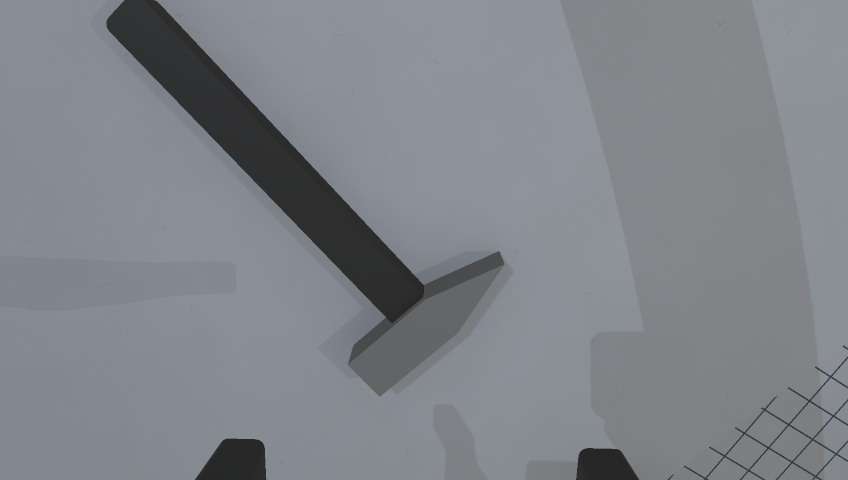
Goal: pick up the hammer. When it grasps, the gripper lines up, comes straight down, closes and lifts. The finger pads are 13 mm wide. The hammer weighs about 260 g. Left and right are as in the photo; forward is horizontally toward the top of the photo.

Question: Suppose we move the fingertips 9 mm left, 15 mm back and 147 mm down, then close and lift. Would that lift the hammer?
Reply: Yes
